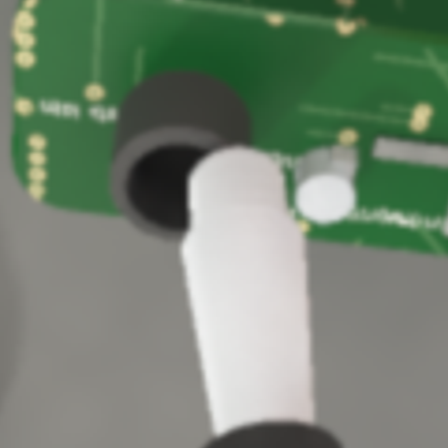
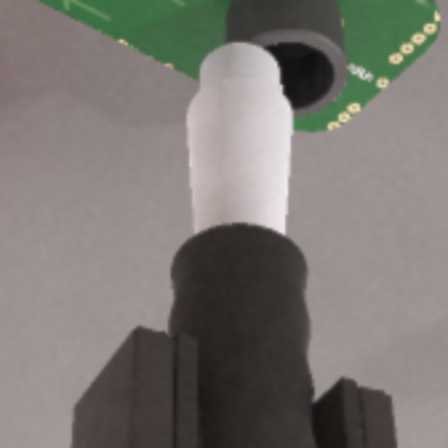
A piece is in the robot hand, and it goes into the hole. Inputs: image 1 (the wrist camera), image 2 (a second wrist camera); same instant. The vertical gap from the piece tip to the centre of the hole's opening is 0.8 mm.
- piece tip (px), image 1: (236, 182)
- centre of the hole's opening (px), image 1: (180, 189)
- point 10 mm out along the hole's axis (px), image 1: (177, 254)
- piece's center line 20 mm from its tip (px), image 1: (254, 336)
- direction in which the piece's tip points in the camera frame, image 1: [-0.09, -0.84, 0.53]
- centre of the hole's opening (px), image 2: (287, 77)
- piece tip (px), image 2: (239, 74)
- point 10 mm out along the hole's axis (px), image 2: (292, 136)
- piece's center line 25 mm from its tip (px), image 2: (239, 212)
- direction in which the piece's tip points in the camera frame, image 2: [0.03, -0.68, 0.73]
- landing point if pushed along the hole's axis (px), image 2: (239, 69)
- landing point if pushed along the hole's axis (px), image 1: (236, 177)
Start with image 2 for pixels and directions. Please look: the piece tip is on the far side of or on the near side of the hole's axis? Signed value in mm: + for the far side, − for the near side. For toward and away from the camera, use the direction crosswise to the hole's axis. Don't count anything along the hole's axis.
-2
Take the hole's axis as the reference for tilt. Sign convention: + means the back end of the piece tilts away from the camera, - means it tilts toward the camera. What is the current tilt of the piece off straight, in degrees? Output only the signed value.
-8
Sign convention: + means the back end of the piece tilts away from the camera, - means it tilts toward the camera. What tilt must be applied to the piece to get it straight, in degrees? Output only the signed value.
+8
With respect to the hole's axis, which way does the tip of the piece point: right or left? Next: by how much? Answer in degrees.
1 degree right
